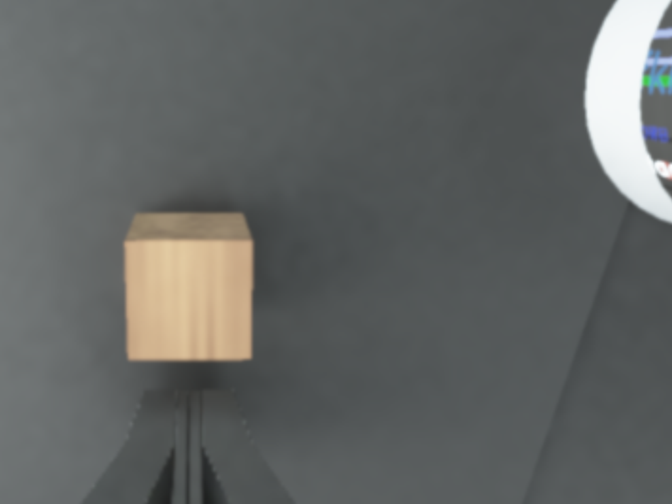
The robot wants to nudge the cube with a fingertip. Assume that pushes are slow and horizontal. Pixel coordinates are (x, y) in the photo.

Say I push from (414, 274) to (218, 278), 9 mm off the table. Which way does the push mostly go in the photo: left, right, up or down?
left

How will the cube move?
It slides along with almost no turn.
